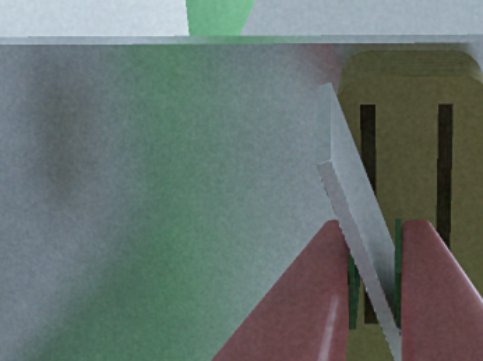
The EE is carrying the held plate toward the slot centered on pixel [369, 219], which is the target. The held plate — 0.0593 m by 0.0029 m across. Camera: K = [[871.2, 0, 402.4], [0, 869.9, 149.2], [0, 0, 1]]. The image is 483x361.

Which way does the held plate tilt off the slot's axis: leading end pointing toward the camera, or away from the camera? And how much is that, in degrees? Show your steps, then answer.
If it were straight, the held plate would be seen about 24° from end-on
It's seen about 23° from end-on
Its back end leans 24 - 23 = 1° toward the camera, so its leading end points away from the camera
So: 1 degree away
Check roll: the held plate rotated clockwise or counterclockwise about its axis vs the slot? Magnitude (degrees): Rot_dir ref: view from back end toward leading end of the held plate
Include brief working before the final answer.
Across its leading end, its midline runs from (362, 196) to (373, 192)
Matched to the slot, that would run from (362, 194) to (374, 194)
So it's rolled about 19° counterclockwise
So: 19 degrees counterclockwise
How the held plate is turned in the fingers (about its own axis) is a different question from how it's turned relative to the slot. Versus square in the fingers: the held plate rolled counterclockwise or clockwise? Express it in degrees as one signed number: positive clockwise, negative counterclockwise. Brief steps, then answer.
Across its leading end, its midline runs from (362, 196) to (373, 192)
Square in the fingers, that would run from (362, 194) to (374, 194)
So it's rolled about 19° counterclockwise
So: -19
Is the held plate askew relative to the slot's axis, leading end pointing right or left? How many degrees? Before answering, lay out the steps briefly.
Leading end at (368, 194)
50 mm back along its center line: (378, 297)
If it were straight, that would be at (363, 303)
The difference has a component of 14.8 px right
At about 5.31 px/mm, that's 14.8 / 5.31 = 2.8 mm
Its back end leans asin(2.8 / 50) = 3° that way, so its leading end points left
So: 3 degrees left
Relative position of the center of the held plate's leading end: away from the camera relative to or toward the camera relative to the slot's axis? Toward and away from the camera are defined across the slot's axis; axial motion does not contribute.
toward
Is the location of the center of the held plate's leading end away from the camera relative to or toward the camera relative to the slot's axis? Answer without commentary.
toward
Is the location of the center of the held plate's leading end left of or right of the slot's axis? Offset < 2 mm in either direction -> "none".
none
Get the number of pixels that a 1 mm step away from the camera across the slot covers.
3.7
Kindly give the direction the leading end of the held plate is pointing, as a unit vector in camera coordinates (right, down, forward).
[-0.08, -0.34, 0.94]
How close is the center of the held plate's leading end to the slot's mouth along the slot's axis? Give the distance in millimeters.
1.2 mm
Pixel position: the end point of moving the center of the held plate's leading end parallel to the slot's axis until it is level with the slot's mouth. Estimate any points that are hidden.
(368, 192)
